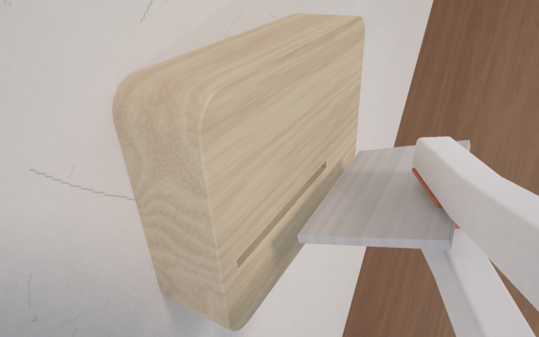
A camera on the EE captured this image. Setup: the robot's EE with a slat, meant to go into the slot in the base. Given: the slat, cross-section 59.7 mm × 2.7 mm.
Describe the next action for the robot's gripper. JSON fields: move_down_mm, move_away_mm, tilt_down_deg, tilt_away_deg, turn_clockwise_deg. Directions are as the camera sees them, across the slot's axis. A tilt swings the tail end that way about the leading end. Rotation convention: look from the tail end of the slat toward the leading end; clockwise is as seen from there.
{"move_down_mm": 9.3, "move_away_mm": -11.9, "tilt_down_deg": 16, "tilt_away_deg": 9, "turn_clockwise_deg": -2}
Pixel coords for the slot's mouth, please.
(290, 205)
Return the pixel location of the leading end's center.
(334, 189)
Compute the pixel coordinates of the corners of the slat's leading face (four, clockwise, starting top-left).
(358, 150), (360, 156), (299, 243), (296, 235)
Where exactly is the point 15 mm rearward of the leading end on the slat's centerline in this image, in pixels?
(376, 187)
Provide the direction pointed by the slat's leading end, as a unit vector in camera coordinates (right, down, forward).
[-0.82, 0.07, 0.56]
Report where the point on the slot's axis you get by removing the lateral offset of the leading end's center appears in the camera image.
(315, 213)
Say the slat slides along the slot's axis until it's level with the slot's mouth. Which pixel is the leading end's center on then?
(310, 183)
